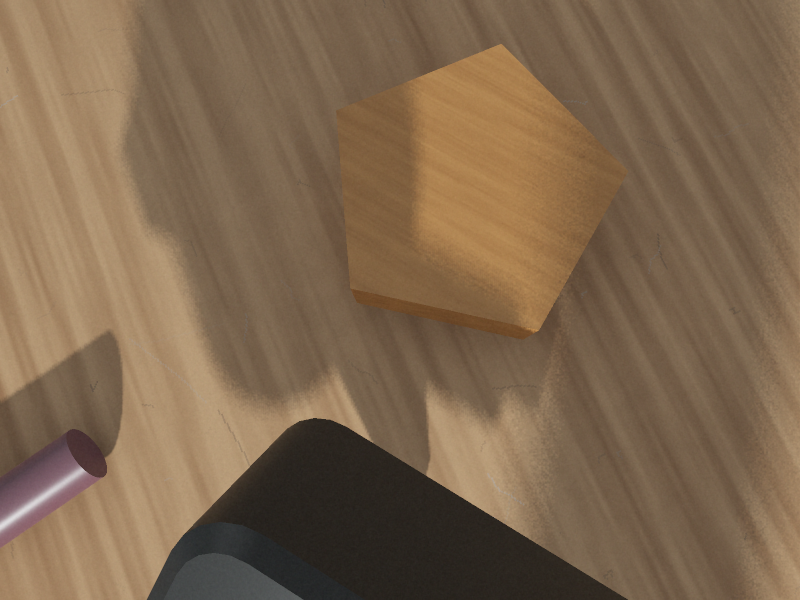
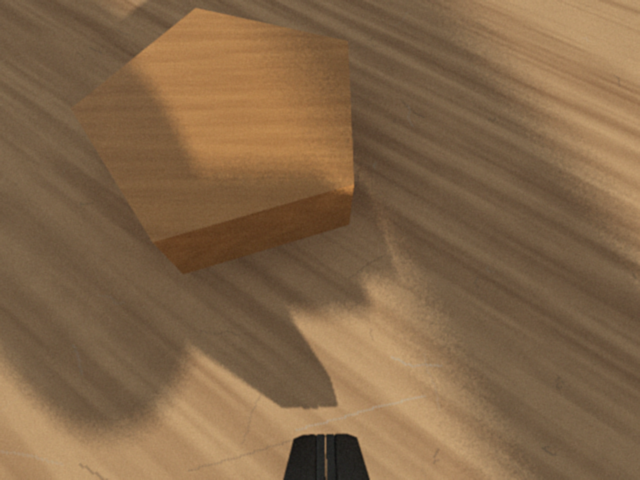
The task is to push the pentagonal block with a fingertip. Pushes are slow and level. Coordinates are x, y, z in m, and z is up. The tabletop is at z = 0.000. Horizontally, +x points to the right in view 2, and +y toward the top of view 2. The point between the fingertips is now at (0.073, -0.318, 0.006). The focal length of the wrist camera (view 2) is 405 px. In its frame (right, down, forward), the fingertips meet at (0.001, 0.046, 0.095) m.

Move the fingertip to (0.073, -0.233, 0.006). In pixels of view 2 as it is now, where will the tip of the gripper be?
(325, 143)

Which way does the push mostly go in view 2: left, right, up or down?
up

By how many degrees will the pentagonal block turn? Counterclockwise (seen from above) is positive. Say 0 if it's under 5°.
27

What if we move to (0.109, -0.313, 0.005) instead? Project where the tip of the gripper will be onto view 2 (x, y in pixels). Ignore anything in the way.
(475, 414)
